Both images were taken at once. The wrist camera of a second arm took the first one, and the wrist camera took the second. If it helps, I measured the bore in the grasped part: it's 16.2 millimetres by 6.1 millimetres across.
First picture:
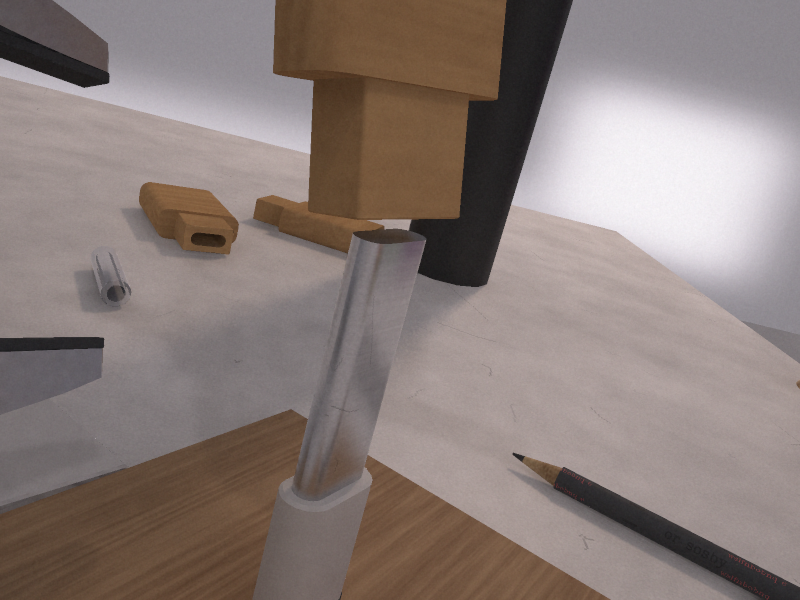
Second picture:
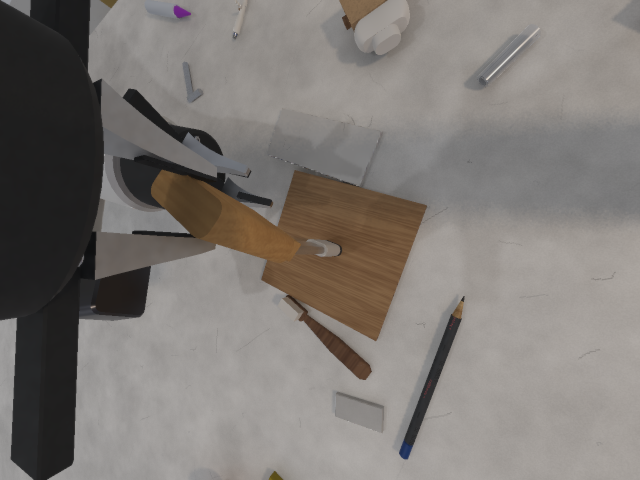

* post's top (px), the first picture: (391, 236)
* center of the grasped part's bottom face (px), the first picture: (385, 215)
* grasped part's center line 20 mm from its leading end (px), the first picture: (394, 83)
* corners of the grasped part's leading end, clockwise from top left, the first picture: (305, 211), (407, 211), (461, 218), (358, 220)
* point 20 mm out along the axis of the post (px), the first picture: (424, 106)
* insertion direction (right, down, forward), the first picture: [-0.25, 0.92, 0.29]
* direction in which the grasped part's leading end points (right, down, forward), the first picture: [-0.07, 0.98, 0.19]
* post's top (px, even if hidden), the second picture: (281, 247)
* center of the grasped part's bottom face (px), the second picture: (282, 243)
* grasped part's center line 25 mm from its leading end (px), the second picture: (257, 231)
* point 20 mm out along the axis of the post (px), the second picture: (259, 246)
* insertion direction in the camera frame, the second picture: [0.45, 0.04, 0.89]
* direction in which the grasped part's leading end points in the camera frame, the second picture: [0.37, 0.24, 0.90]
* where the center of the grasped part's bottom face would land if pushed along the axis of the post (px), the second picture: (284, 243)
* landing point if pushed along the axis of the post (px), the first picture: (382, 229)

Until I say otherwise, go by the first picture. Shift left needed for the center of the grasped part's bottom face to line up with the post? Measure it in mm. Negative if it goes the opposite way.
-1.6

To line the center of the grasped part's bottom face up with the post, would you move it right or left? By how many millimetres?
1.6 mm right

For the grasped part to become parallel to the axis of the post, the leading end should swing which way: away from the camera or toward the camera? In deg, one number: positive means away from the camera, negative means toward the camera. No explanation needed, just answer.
7

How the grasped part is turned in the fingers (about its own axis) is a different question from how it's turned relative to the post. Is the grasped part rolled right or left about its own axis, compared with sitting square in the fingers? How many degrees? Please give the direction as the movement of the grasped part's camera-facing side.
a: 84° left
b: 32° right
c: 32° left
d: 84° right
c

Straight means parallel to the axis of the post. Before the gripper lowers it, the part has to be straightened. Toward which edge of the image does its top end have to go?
Right

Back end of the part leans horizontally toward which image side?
Left

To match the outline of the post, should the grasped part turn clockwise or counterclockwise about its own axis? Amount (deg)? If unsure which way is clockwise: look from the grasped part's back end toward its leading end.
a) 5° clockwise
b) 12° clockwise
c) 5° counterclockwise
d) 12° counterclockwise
d

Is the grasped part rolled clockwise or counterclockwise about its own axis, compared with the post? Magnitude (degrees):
12° clockwise

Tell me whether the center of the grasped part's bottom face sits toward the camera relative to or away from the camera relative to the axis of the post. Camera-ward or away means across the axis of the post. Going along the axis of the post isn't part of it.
away

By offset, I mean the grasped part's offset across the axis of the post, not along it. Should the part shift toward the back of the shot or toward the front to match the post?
Toward the front

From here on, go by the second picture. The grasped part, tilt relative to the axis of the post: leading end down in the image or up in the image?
down
